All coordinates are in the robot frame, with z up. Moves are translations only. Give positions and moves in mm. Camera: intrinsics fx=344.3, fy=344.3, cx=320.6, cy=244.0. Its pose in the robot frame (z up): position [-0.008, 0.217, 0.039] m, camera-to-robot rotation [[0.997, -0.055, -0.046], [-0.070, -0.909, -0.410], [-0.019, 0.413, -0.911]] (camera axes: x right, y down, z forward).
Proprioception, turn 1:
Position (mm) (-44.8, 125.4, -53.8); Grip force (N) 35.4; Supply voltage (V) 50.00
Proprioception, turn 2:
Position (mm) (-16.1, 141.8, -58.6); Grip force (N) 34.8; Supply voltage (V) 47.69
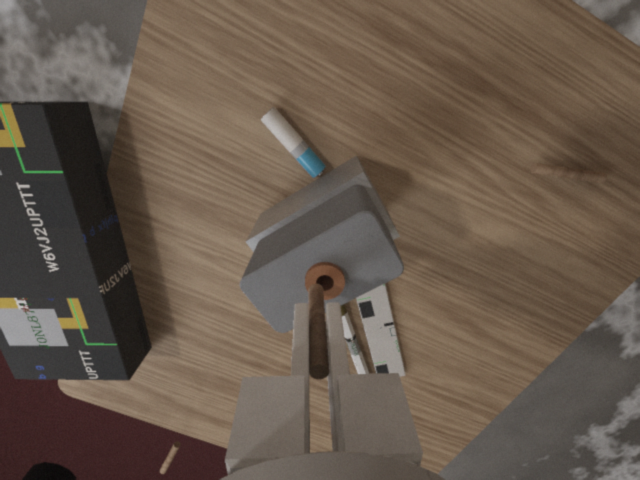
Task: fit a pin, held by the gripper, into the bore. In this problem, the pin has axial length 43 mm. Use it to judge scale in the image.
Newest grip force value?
34.8 N
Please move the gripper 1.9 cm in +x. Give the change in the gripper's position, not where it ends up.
(19.0, 0.0, 0.0)
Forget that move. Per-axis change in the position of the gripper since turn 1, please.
(28.7, 16.4, -4.8)
